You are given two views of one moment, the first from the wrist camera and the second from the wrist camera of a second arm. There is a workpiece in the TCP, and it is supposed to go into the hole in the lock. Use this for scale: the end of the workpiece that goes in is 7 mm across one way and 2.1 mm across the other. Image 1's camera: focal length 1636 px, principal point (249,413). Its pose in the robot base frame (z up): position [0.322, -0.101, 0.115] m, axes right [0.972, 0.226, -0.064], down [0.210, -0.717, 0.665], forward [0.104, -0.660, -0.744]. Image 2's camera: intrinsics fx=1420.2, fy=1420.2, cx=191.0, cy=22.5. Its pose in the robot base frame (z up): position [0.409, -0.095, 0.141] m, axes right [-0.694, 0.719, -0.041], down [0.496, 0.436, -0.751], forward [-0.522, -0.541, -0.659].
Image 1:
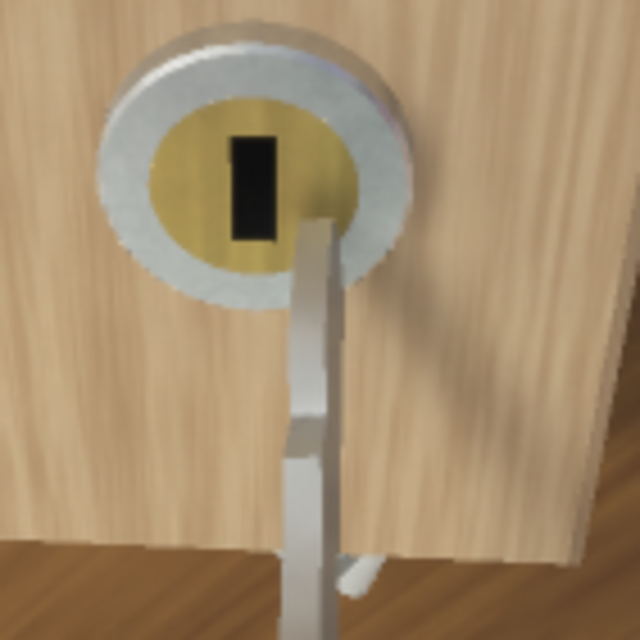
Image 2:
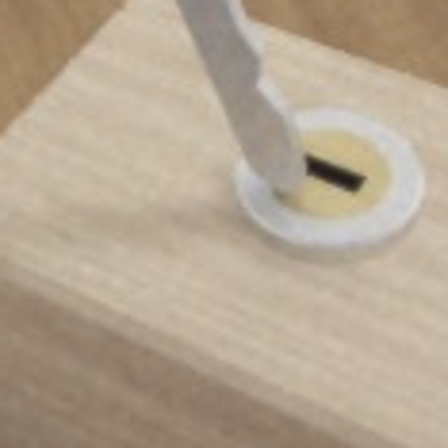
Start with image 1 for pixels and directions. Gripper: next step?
Tilt the workpiece's back end 2° left and 21° toward the camera, pivoting on its tip. Turn it 11° clockwise, as seen from its back end. Move the workpiece 4.2 mm left and 1.7 mm toward the camera. Then guide it straight in.

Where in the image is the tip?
(318,228)

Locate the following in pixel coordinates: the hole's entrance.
(253,189)

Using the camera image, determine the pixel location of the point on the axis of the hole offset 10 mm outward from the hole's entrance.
(242,288)

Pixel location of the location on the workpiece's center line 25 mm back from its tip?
(307,612)

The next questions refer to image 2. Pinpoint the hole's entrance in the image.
(328,173)

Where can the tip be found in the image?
(294,184)

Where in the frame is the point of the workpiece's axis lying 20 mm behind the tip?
(227,28)

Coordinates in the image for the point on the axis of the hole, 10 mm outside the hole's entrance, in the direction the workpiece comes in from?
(331,104)

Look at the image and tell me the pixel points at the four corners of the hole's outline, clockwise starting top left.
(302,151), (368,177), (356,195), (289,168)

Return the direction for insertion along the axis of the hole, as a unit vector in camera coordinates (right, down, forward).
[0.04, 0.75, 0.66]

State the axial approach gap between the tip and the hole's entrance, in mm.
1.1 mm

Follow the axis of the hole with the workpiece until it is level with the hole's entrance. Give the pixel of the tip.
(294,192)

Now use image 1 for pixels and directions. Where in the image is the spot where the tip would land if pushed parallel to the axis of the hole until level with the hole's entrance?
(319,218)

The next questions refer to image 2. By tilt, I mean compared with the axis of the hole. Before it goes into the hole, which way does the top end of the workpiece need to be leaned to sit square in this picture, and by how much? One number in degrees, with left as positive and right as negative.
-19°
